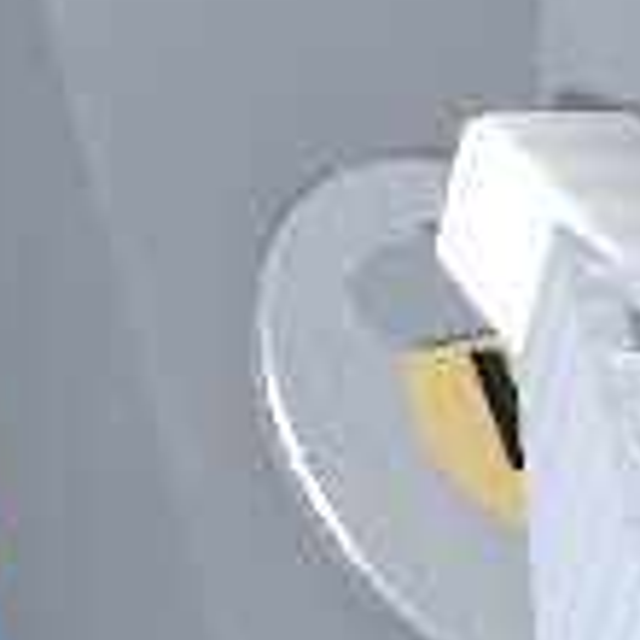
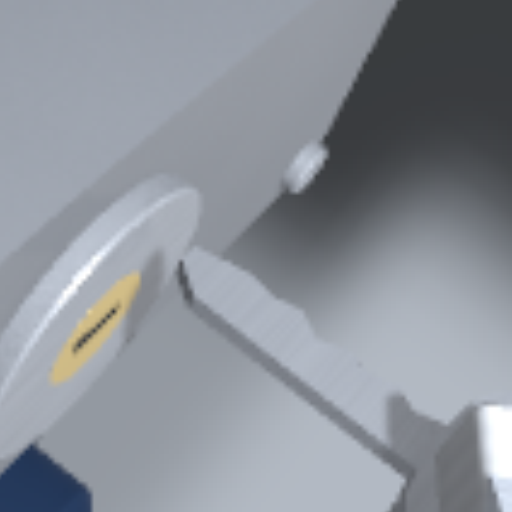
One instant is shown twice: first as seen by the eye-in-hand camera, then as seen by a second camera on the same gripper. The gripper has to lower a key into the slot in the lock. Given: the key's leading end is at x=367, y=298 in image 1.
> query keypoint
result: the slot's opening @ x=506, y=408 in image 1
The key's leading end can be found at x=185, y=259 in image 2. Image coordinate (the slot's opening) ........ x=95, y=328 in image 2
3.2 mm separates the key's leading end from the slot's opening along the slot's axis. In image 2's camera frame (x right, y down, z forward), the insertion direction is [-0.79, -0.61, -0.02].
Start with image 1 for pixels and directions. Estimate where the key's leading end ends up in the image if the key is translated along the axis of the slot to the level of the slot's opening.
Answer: x=342, y=305

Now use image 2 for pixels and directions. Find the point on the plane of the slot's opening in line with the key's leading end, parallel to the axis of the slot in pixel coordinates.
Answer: x=155, y=236

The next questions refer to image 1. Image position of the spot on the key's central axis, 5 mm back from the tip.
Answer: x=408, y=286

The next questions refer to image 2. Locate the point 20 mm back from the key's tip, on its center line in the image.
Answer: x=374, y=407

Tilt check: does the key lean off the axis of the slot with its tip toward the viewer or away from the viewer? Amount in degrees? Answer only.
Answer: 0 degrees

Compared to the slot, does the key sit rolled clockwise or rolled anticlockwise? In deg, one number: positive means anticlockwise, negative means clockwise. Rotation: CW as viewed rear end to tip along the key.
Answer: 0

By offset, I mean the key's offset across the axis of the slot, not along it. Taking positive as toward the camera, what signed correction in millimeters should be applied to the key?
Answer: -3.7 mm

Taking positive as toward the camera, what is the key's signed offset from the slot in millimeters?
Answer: +3.7 mm

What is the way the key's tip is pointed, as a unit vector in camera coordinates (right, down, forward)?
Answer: [-0.79, -0.61, -0.02]

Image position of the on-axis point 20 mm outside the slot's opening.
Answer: x=278, y=472

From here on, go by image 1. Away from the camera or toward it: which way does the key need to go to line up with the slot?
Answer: away

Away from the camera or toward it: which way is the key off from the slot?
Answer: toward
